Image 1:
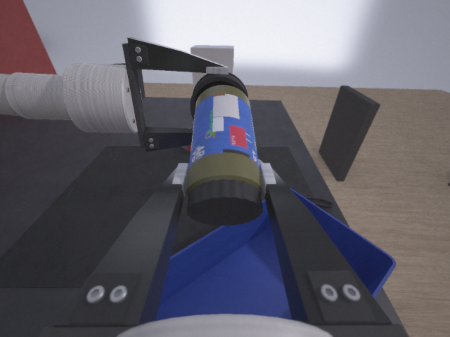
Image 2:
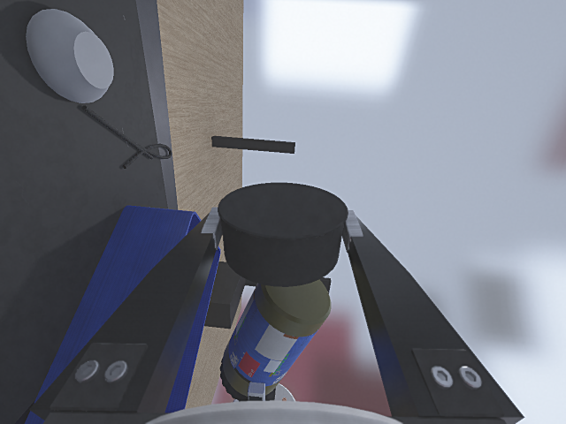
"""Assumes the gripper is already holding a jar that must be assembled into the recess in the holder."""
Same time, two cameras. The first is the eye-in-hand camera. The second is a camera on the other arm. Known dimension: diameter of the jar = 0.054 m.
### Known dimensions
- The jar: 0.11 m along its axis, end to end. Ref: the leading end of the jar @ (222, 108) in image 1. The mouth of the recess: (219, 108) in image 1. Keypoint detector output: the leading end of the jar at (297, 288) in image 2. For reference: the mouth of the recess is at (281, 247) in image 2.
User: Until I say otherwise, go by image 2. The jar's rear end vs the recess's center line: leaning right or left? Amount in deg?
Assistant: 21° left
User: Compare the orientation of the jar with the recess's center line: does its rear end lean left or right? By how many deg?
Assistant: 21° left
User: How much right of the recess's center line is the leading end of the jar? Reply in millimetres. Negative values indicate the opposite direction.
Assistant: 12.1
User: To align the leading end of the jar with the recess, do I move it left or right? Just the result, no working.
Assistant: Left
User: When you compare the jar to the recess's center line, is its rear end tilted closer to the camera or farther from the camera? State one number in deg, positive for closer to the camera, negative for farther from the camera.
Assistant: -2
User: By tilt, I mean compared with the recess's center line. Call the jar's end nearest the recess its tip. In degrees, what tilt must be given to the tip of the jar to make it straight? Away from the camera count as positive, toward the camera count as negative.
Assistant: +2°
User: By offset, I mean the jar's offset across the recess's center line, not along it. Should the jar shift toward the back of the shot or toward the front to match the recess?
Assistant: Toward the front
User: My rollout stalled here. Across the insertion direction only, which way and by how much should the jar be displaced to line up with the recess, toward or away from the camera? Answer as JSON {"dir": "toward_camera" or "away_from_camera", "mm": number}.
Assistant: {"dir": "toward_camera", "mm": 3.6}
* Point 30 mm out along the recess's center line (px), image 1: (219, 117)
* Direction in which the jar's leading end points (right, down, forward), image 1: [-0.02, -0.82, 0.57]
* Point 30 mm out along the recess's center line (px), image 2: (280, 283)
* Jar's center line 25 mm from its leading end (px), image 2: (284, 310)
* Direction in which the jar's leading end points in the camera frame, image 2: [0.38, -0.81, -0.44]
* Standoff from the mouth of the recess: 36.1 mm
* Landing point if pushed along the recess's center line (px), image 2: (301, 245)
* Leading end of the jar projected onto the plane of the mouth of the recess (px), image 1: (223, 98)
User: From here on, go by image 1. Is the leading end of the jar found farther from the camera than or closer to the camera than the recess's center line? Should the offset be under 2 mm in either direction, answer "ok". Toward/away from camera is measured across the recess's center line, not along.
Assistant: Closer
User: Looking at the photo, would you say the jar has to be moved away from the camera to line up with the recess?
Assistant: Yes
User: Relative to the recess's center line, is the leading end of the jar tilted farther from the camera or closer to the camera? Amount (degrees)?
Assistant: 21° closer
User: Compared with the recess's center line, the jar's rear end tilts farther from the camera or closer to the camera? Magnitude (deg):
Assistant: 21° farther
